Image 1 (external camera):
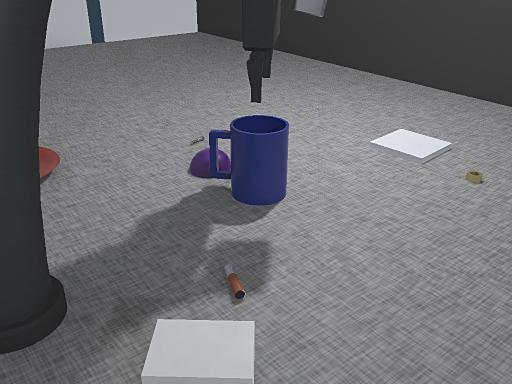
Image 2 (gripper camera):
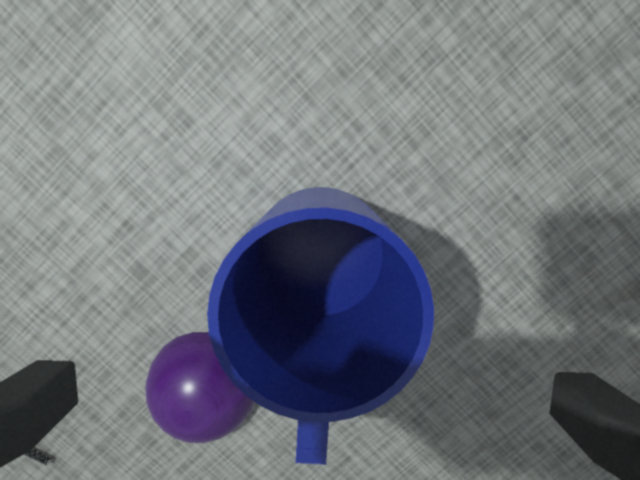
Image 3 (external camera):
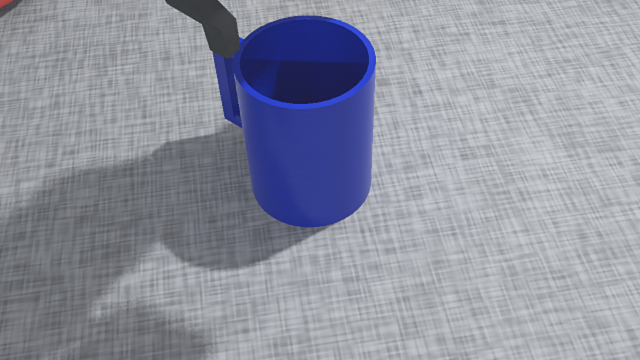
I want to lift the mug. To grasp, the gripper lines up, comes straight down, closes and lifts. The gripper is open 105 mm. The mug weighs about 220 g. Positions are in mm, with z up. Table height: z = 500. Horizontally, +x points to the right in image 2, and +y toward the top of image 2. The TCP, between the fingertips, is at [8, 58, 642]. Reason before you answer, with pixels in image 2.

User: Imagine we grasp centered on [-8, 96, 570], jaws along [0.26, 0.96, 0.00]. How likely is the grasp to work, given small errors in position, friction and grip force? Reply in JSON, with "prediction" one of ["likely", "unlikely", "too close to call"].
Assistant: Open fingertips: [240, 321] and [309, 44]
Their height above the table: 70 mm
Way in: a finger hits the mug at [221, 366].
Answer: {"prediction": "unlikely"}
